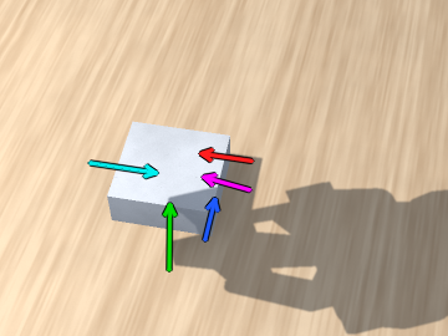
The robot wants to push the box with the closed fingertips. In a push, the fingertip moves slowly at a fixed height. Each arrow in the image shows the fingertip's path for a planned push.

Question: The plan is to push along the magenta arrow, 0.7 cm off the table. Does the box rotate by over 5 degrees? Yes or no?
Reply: Yes
